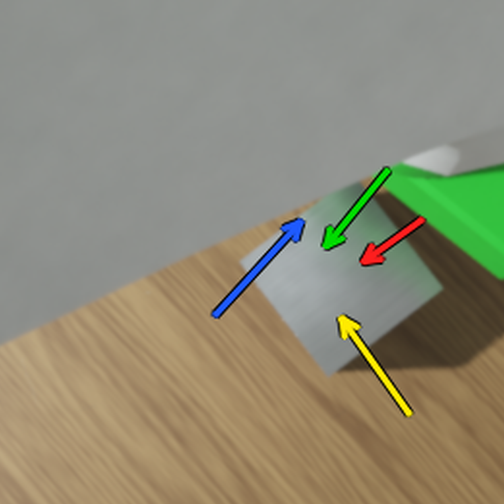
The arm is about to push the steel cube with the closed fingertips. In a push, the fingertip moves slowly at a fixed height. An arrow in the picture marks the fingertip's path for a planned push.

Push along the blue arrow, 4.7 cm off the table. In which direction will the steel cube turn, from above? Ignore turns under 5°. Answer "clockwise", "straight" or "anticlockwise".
clockwise
